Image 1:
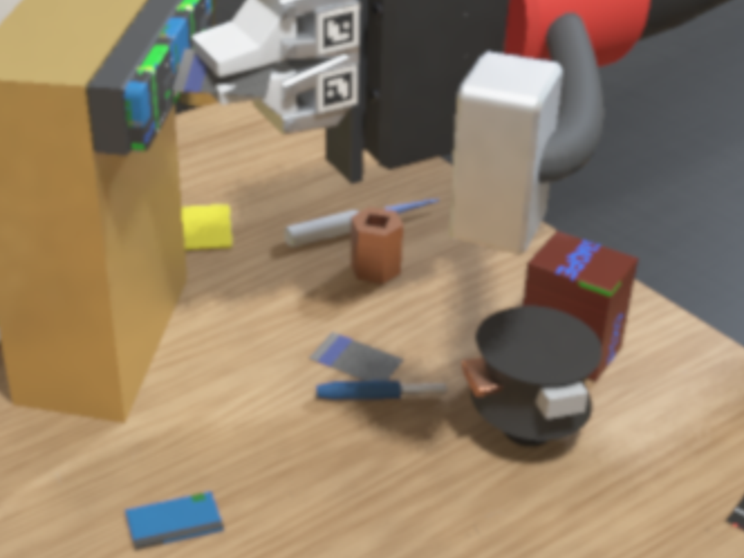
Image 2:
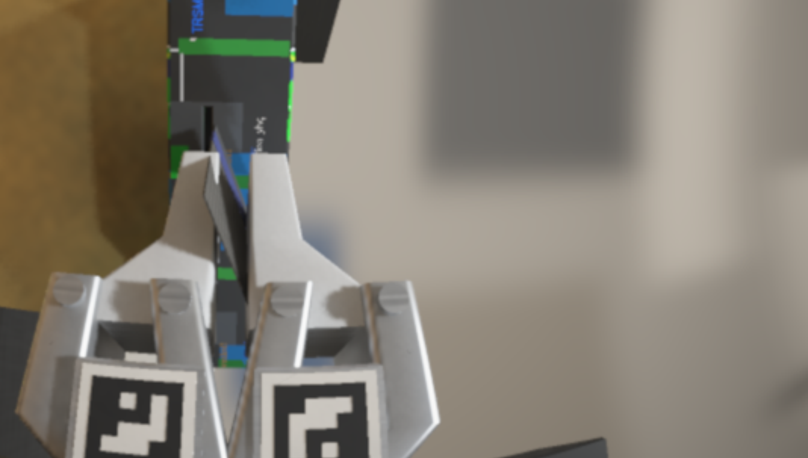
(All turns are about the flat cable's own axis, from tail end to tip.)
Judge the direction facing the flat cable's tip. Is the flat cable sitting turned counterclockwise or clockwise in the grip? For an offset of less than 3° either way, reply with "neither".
Clockwise

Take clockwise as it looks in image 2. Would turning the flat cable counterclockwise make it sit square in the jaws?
No

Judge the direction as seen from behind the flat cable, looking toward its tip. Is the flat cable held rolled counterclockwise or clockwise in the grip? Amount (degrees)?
Counterclockwise, 20.1°

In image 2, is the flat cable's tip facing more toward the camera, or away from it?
Away
